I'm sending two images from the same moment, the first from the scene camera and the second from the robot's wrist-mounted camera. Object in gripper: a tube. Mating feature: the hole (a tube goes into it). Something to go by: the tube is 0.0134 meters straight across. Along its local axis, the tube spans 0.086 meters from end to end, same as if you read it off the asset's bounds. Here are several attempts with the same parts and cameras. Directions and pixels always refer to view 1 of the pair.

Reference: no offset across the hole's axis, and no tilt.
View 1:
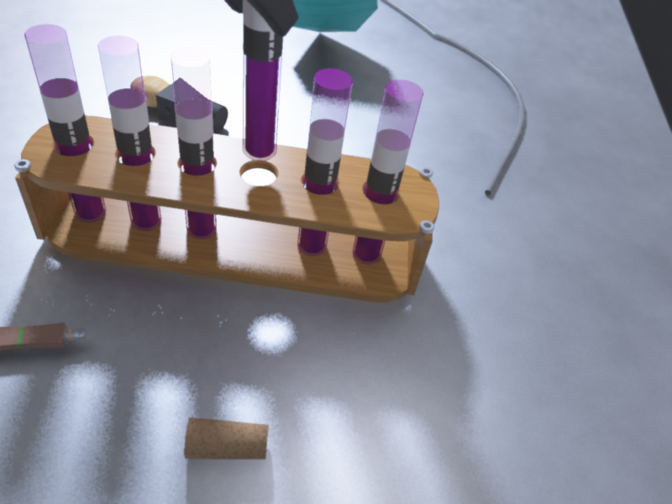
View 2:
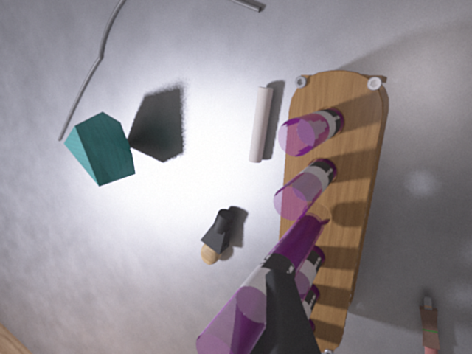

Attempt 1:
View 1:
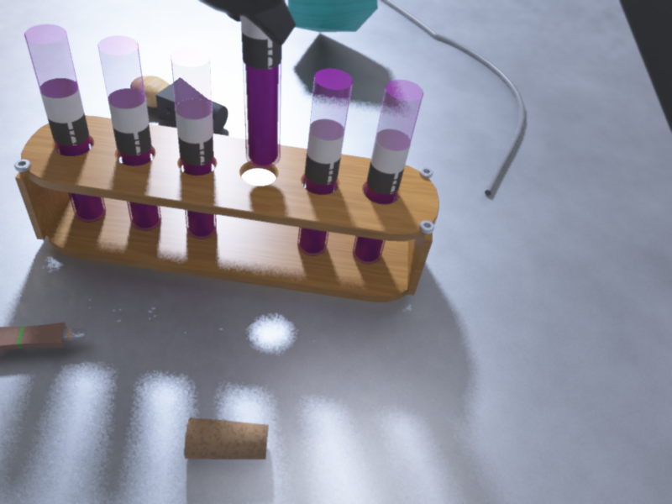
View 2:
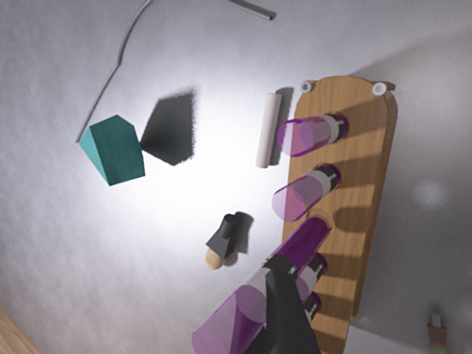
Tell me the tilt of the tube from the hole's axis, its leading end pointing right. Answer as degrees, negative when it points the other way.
2
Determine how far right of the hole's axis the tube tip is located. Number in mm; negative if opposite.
1.5
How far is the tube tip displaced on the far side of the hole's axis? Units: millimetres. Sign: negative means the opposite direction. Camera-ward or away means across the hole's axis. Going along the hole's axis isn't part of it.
-2.0
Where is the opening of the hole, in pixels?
(258, 172)
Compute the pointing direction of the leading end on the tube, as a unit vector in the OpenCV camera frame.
[-0.08, 0.68, 0.73]
